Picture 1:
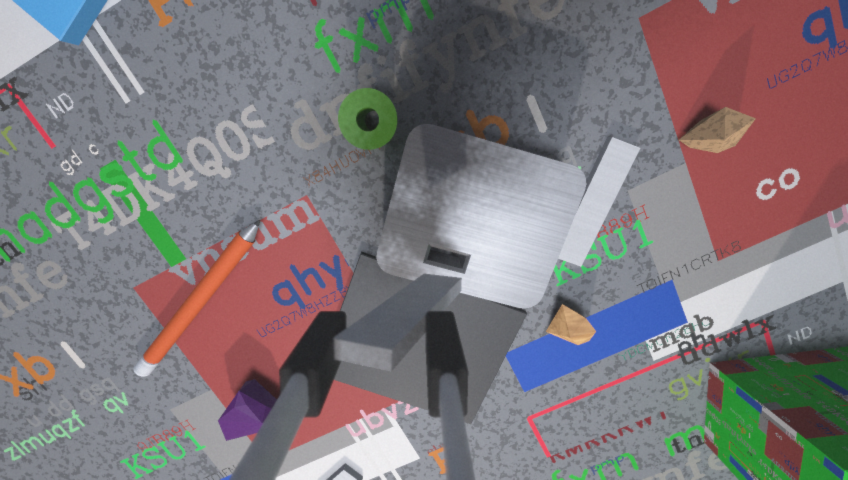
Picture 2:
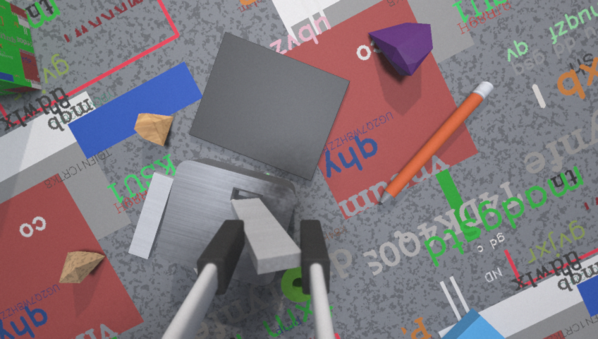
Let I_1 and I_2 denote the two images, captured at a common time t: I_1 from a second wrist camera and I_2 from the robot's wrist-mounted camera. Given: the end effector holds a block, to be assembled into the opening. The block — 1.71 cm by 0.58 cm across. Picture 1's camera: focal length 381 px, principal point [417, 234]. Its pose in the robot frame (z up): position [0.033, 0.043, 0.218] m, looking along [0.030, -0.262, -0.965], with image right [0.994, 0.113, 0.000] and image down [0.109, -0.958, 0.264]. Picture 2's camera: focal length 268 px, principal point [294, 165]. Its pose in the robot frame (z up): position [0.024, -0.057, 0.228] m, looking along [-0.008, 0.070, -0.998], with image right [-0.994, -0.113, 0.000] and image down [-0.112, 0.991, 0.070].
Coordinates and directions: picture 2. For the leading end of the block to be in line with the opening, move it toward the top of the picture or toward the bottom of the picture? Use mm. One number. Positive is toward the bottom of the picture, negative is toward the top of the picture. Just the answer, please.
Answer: 1.6
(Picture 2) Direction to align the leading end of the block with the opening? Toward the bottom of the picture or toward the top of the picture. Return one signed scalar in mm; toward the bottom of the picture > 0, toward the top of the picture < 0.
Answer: 1.6
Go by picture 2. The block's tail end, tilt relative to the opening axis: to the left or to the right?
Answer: Right
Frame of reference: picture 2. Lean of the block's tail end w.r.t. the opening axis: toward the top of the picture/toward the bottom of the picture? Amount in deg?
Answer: 6° down
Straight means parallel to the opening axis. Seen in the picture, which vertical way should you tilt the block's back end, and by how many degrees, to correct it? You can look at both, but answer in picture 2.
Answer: Up, 6°
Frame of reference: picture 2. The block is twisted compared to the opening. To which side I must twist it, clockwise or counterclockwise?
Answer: Clockwise
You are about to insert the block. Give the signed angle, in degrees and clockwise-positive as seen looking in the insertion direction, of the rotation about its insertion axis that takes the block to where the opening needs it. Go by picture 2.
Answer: +16°
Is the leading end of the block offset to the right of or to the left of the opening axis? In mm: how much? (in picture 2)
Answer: 4.0 mm right
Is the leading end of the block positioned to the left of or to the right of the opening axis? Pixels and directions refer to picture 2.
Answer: Right
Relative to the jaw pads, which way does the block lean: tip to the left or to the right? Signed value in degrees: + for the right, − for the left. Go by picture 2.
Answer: -20
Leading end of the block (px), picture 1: [442, 282]
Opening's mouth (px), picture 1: [447, 258]
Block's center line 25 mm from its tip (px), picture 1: [423, 299]
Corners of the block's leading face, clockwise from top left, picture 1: [423, 273], [461, 277], [461, 290], [423, 286]
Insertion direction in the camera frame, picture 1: [0.00, -0.26, 0.96]
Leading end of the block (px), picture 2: [245, 203]
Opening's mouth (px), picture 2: [246, 198]
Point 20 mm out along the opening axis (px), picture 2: [240, 204]
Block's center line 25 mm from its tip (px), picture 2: [253, 217]
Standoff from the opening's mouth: 26.3 mm
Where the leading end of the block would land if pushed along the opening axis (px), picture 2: [251, 195]
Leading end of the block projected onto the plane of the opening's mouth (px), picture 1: [439, 261]
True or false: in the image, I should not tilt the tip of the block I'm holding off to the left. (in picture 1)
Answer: False
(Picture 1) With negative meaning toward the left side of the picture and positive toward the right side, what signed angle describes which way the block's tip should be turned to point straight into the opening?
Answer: -19°
